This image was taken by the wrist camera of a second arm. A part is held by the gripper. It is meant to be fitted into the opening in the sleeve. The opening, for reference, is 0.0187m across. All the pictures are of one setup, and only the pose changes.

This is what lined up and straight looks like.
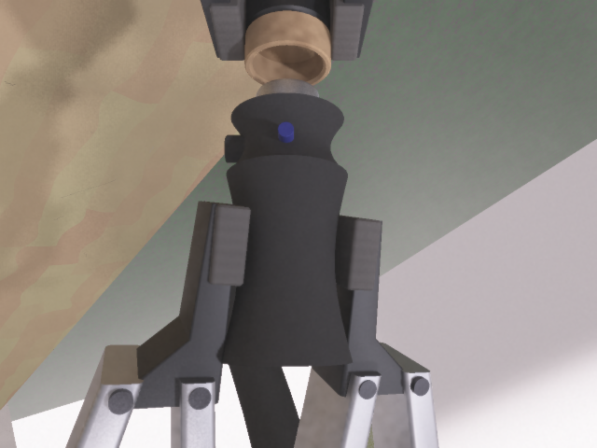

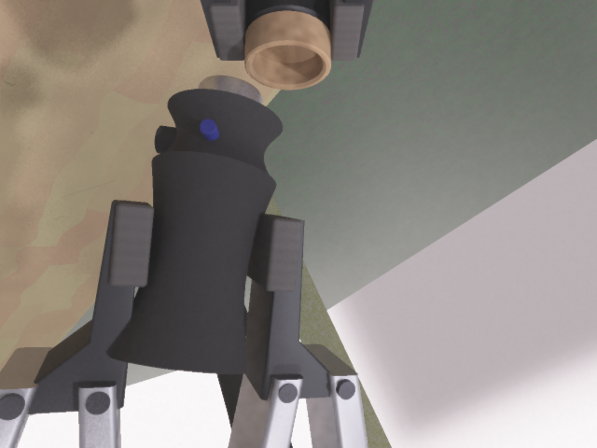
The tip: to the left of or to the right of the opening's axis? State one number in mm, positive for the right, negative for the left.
-14.5
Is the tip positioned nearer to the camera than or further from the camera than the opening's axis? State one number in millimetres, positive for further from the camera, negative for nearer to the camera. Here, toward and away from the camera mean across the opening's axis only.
-1.0
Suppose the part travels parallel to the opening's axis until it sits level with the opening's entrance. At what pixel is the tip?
(232, 63)

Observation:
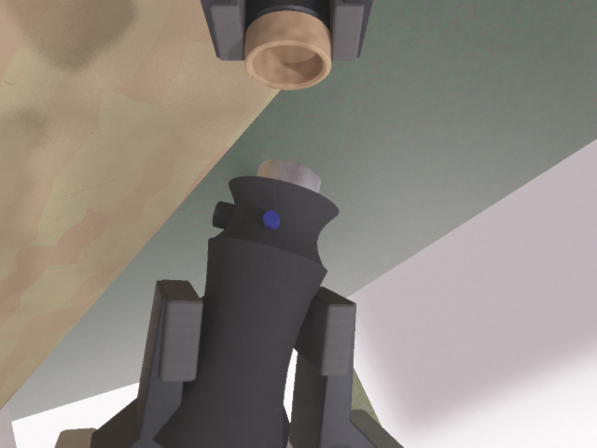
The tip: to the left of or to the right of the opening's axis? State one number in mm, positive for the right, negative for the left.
0.9
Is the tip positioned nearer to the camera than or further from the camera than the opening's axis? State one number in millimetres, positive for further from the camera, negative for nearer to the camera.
3.8
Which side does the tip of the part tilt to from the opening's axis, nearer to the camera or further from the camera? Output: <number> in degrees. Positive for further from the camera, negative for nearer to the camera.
1.0
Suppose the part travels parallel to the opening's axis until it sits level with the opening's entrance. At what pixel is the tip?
(291, 76)

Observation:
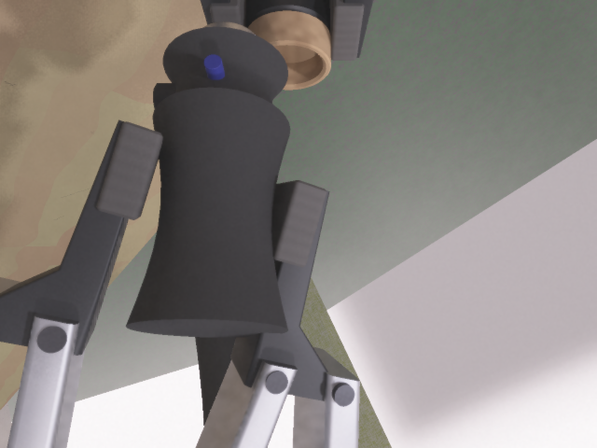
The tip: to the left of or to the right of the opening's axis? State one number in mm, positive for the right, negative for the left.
-15.0
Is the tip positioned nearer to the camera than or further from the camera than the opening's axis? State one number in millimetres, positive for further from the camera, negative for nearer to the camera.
-9.7
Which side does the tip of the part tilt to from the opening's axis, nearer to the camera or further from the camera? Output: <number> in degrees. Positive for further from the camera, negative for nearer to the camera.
6.2
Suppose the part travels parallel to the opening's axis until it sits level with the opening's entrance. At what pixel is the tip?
(228, 42)

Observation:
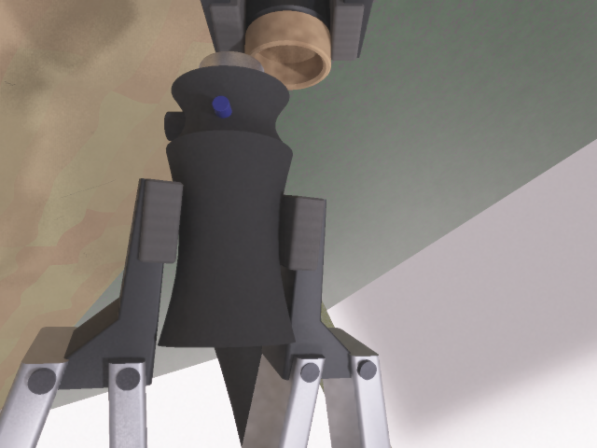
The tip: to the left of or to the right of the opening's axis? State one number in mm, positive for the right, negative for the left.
-14.4
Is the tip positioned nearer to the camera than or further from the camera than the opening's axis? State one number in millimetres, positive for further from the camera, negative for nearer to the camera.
-4.0
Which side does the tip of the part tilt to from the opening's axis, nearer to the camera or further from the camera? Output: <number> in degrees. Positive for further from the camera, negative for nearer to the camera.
-1.8
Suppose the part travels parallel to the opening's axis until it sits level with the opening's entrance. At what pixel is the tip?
(232, 56)

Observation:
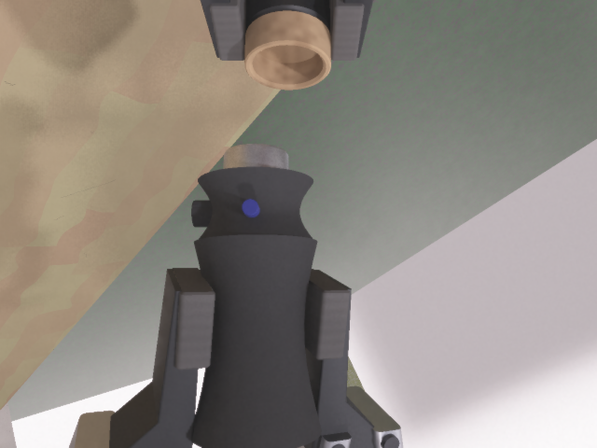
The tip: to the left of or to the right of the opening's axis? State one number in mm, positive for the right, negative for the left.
-7.8
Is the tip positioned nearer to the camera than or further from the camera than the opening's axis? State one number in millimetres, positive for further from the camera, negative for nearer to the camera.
1.4
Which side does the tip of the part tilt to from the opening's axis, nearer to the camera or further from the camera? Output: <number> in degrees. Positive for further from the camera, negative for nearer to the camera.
-4.2
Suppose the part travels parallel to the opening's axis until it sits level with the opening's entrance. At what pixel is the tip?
(258, 70)
